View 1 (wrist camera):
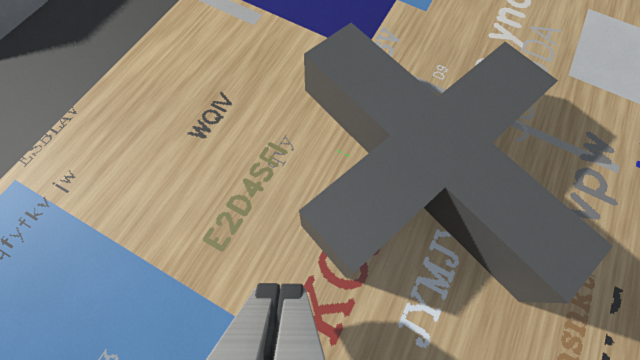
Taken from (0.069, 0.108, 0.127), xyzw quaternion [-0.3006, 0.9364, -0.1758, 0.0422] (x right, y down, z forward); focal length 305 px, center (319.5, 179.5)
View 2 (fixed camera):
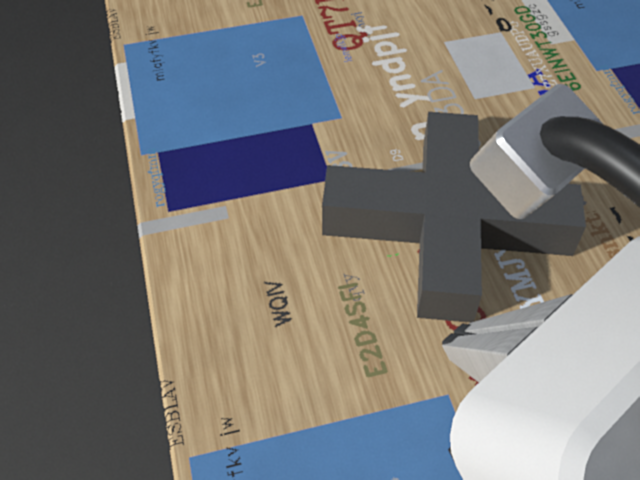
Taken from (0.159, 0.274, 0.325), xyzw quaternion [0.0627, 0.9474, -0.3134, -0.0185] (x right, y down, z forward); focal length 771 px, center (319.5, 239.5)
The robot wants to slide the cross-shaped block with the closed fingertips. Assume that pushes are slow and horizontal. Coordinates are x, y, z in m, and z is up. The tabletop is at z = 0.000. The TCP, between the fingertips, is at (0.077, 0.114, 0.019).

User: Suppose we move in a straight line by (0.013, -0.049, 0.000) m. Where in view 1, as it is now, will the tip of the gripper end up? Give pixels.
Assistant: (332, 164)

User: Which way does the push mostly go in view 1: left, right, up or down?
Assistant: up

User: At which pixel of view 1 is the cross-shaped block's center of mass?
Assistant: (429, 153)

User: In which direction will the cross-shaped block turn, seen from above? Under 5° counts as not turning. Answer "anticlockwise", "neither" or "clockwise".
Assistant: clockwise
